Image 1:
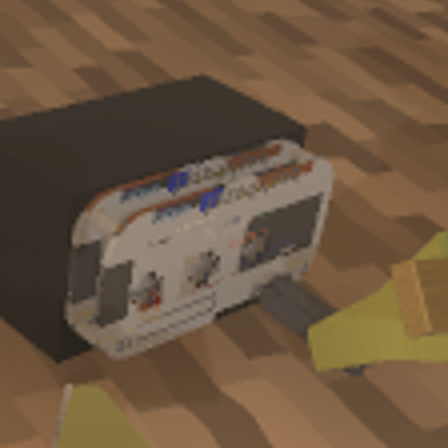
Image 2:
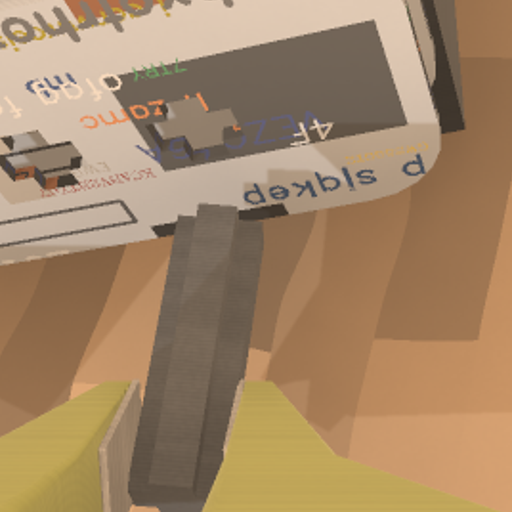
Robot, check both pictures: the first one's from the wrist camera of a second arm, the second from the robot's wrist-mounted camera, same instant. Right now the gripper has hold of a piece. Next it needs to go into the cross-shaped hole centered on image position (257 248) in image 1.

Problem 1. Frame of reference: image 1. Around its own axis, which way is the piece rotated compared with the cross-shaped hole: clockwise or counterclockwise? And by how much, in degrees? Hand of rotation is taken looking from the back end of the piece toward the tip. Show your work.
Across its tip, its midline runs from (265, 307) to (279, 274)
Matched to the cross-shaped hole, that would run from (269, 306) to (276, 274)
So it's rolled about 16° clockwise
Final answer: clockwise, 16°
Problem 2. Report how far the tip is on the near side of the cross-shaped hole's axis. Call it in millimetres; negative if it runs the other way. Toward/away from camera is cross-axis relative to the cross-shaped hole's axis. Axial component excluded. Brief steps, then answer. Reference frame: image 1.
Image 1: tip at (272, 291), cross-shaped hole at (257, 248)
Image 2: tip at (221, 229), cross-shaped hole at (195, 130)
Let g be the gap along the axis, d the offset away from image 1's camera, and s the offset downward in image 1
s ≈ 8.4 mm
In image 1 it looks 10.9 mm out along the axis: 0.84 g + 0.54 d - 0.01 s = 10.9
In image 2 it looks 4.6 mm across the axis (right is positive): 0.98 d - 0.18 s = 4.6
Solving: g = 9.1 mm, d = 6.2 mm
Final answer: -6.2
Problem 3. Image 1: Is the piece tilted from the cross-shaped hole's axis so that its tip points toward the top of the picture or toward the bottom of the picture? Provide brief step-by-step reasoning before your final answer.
Tip at (272, 291)
10 mm back along its center line: (294, 306)
If it were straight, that would be at (296, 306)
The difference has a component of 1.8 px toward the bottom of the picture
At about 3.31 px/mm, that's 1.8 / 3.31 = 0.5 mm
Its back end leans asin(0.5 / 10) = 3° that way, so its tip points toward the top of the picture
Final answer: up
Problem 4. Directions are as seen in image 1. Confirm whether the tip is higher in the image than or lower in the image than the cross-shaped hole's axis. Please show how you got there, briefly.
Tip at (272, 291), cross-shaped hole at (257, 248)
Gap along the axis ≈ 9.0 mm
Pushed straight in, it lands at (251, 277)
Its miss has a component of 27.4 px toward the bottom of the picture
Scale that way ≈ 3.25 px/mm
Offset = 27.4 / 3.25 = 8.4 mm
Final answer: lower
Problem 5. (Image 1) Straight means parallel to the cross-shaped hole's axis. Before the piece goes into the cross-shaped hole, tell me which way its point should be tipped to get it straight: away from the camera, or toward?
Toward
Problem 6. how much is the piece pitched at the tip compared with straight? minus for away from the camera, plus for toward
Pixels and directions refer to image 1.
-5°
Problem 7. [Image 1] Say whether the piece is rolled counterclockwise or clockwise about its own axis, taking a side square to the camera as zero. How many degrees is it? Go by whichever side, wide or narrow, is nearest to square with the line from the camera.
Unclear from this view: somewhere between 2° counterclockwise and 48° counterclockwise. I'd look again from closer, or from another side.
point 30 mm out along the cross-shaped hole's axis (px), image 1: (331, 293)
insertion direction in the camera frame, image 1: [-0.67, -0.50, 0.54]
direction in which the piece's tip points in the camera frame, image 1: [-0.59, -0.53, 0.61]
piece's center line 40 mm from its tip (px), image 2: (176, 500)
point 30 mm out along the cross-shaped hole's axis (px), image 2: (182, 323)
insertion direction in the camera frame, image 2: [0.00, -0.89, 0.46]
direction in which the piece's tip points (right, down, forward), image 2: [0.09, -0.89, 0.44]
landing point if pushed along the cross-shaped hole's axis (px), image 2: (224, 177)
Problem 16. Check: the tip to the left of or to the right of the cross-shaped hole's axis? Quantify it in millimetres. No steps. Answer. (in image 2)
right, 4.4 mm
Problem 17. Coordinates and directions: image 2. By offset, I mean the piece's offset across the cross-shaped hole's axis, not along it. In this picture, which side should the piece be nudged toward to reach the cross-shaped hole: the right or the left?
It should be nudged toward the left.
